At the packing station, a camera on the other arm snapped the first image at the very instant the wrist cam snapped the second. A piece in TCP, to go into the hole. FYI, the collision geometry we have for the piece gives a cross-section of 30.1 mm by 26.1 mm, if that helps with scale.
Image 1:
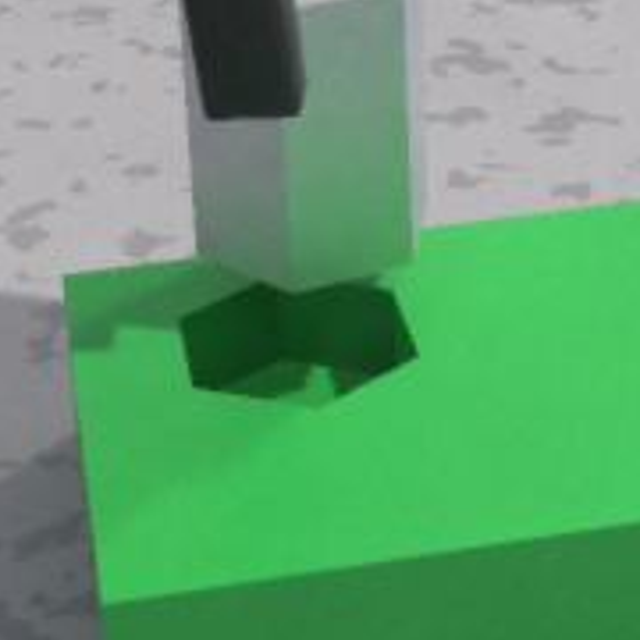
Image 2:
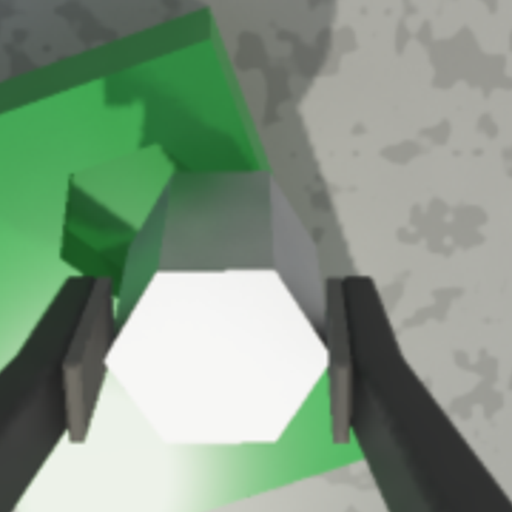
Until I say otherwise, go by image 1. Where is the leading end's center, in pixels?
(314, 226)
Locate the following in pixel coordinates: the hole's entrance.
(296, 337)
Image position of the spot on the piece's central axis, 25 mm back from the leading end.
(304, 40)
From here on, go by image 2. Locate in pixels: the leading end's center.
(222, 247)
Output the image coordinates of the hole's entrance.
(143, 228)
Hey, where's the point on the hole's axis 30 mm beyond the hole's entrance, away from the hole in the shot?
(134, 312)
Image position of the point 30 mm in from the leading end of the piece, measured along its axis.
(219, 338)
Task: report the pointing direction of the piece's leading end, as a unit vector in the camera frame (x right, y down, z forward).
[-0.03, -0.43, 0.90]
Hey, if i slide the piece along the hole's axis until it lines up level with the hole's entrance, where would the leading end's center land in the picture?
(221, 228)
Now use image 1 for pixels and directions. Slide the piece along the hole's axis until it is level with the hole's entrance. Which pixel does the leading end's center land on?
(316, 280)
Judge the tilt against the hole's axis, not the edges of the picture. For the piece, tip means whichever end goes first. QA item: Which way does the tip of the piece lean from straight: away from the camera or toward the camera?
The tip leans 2° away from the camera.
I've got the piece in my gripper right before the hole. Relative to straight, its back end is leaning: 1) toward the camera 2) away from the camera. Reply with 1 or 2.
1
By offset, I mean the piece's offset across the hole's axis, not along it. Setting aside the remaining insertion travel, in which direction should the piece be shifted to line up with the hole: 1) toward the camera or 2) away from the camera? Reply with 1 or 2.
1
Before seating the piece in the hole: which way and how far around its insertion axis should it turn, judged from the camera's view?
counterclockwise 19°
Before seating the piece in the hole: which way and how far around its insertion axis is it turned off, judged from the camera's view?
clockwise 19°
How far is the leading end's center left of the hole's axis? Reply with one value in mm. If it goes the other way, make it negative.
-3
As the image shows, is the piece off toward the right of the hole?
Yes
